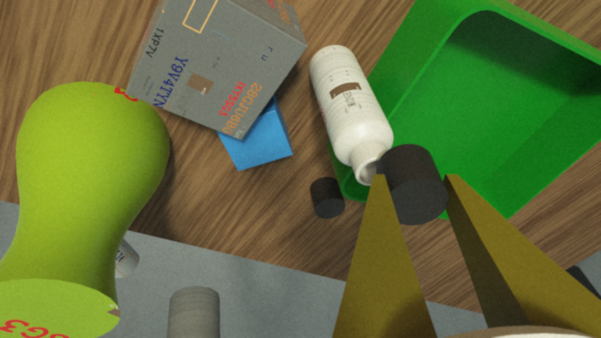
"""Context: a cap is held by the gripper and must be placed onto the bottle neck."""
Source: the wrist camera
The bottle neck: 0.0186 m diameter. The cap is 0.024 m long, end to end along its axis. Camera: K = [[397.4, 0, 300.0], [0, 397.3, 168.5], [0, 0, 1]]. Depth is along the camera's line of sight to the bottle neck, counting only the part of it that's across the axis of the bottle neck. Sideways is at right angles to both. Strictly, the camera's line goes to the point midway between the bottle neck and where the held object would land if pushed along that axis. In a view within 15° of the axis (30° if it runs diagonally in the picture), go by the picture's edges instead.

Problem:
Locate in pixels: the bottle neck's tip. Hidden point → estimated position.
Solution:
(375, 172)
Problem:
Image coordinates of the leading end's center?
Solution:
(404, 166)
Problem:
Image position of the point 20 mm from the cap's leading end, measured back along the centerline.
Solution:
(414, 197)
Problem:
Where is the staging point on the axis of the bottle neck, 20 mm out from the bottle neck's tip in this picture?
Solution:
(388, 205)
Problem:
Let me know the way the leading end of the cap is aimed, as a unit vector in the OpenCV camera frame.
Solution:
[0.00, -0.61, 0.79]
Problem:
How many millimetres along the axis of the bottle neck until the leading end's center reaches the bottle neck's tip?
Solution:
7 mm
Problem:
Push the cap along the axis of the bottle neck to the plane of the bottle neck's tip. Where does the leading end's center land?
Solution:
(399, 156)
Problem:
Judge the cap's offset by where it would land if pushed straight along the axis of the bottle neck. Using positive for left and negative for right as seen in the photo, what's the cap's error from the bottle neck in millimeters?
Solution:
-13 mm
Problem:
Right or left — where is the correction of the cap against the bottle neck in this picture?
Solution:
Left
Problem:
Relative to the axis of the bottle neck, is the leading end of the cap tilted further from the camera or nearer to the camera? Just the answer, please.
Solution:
Further
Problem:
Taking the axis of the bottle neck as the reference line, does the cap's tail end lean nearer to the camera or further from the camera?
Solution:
Nearer
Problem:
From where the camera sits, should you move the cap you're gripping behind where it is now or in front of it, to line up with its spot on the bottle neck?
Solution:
Behind
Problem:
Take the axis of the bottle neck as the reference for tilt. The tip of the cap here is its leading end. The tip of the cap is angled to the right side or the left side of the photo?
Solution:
It is angled to the right side.
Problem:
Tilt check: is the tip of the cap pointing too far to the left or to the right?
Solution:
right
